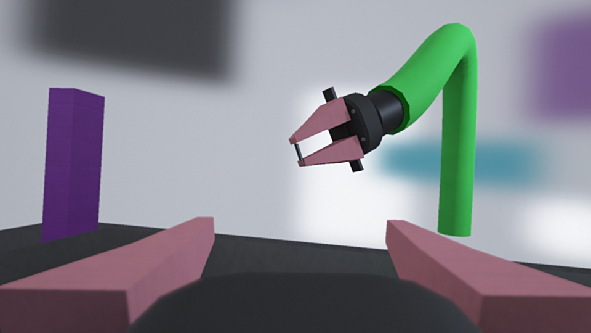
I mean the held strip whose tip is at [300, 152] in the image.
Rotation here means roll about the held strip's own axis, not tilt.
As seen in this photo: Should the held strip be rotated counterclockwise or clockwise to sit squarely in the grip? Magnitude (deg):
Counterclockwise, 4°
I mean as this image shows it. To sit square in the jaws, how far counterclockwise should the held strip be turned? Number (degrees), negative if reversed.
4
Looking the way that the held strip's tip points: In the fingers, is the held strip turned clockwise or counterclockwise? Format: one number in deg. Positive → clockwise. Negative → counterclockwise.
-4
